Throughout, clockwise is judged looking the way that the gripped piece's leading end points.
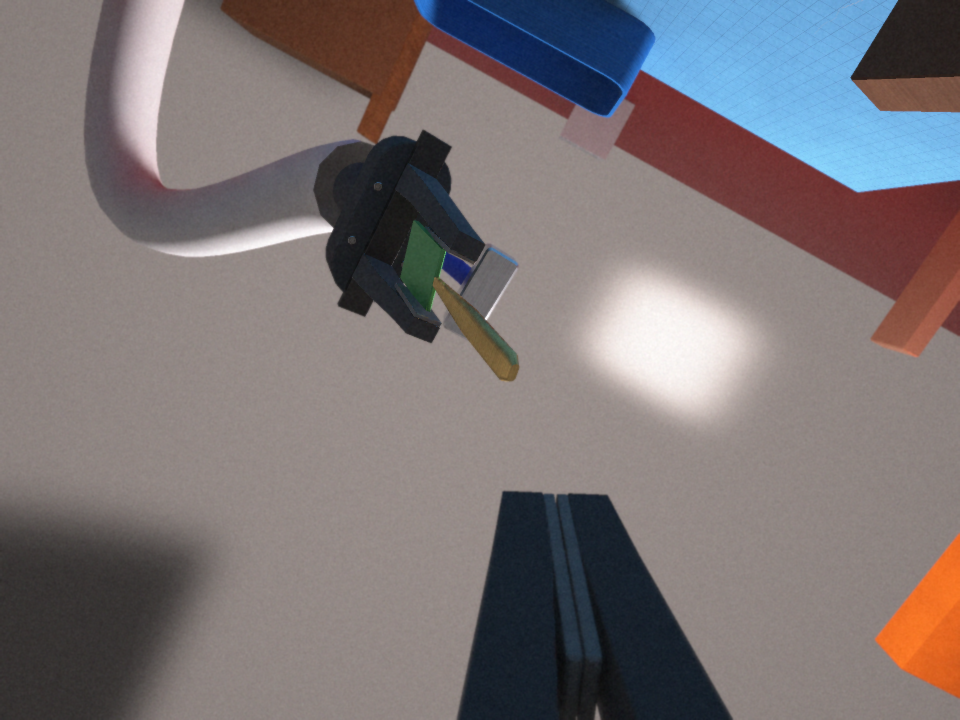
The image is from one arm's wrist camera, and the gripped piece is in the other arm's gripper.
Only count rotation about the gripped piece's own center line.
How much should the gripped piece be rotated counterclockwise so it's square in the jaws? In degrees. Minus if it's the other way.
+16
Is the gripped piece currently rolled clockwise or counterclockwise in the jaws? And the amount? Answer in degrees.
clockwise, 16 degrees
